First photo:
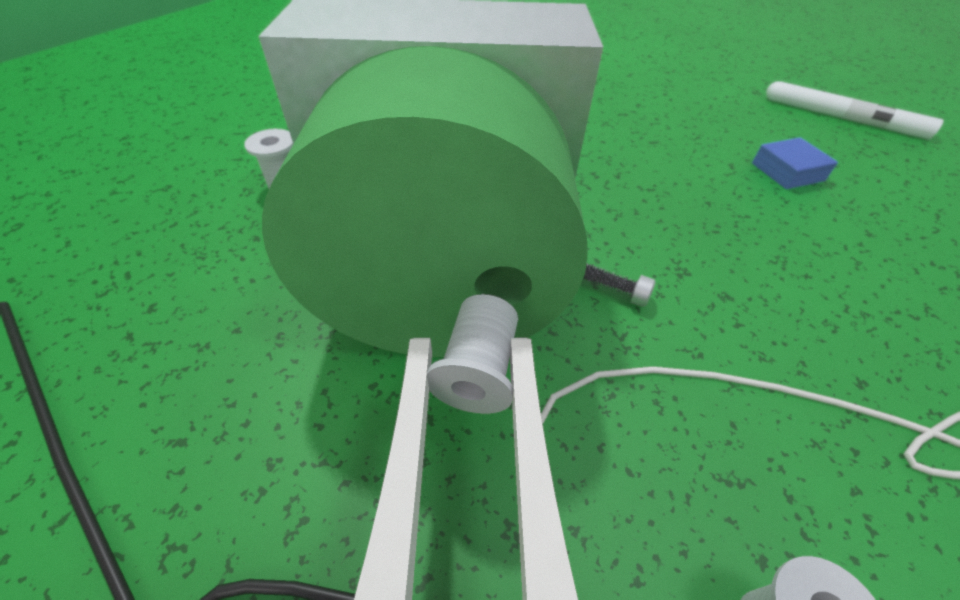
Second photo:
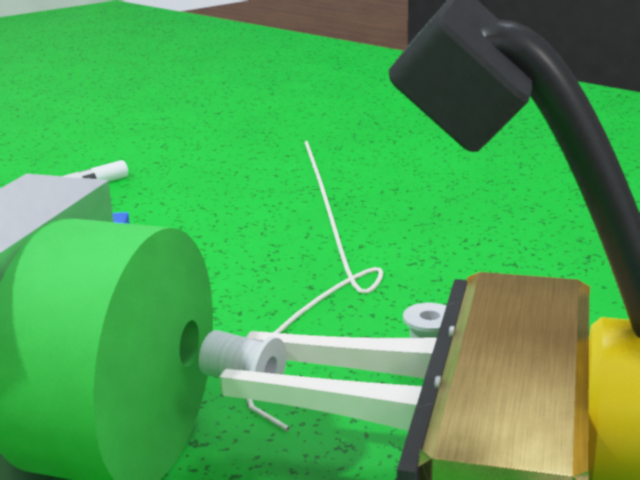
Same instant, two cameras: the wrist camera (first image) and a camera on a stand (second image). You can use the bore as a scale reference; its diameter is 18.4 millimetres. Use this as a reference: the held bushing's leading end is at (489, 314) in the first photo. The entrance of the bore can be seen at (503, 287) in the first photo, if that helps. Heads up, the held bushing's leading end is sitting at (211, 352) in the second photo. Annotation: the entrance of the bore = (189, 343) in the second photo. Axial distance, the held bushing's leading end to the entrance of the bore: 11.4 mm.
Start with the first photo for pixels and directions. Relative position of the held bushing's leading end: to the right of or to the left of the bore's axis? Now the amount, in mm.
left, 4.4 mm

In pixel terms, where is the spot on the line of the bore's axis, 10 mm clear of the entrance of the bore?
(503, 311)

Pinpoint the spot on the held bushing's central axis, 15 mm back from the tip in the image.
(477, 355)

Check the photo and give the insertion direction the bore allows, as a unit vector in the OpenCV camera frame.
[0.02, -0.75, 0.66]

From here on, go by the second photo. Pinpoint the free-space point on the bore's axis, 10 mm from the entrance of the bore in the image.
(212, 346)

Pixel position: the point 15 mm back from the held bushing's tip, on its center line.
(244, 361)

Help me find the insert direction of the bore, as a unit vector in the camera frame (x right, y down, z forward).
[-0.96, -0.09, 0.28]

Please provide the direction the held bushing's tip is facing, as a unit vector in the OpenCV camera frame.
[-0.88, -0.17, 0.44]

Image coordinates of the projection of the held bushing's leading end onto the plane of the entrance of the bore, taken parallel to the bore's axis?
(184, 348)

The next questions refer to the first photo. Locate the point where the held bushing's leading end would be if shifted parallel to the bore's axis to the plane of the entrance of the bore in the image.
(489, 286)

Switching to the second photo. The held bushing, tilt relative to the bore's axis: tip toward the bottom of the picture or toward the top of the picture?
up
